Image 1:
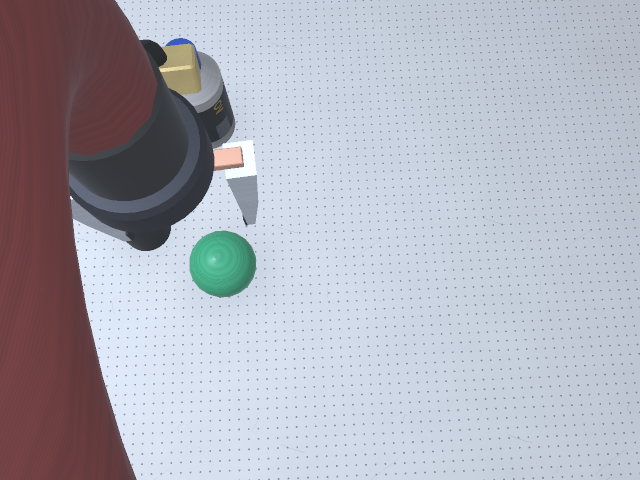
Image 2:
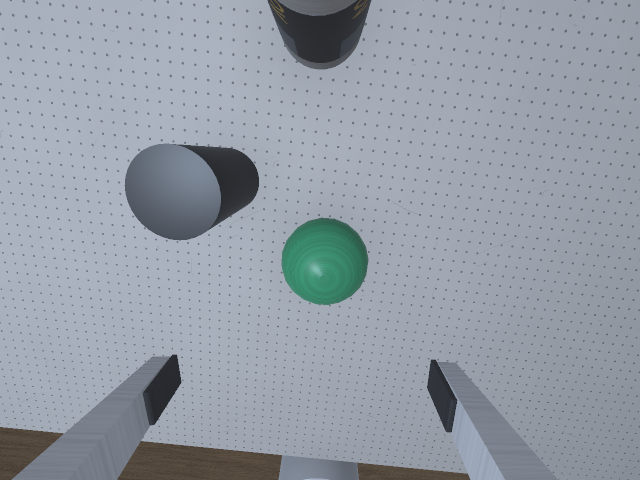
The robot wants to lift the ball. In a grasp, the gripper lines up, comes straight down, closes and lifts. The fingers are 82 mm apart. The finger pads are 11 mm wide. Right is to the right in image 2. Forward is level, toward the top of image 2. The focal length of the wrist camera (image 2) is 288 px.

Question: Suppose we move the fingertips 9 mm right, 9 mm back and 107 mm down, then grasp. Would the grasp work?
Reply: Yes.

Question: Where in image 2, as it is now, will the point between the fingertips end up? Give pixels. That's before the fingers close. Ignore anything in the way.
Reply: (327, 270)

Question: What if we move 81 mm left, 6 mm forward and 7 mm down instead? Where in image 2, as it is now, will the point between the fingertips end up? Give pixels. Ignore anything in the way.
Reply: (74, 337)

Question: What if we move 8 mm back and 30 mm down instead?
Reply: (308, 336)

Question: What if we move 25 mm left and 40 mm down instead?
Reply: (257, 307)

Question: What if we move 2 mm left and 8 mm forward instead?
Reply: (296, 349)
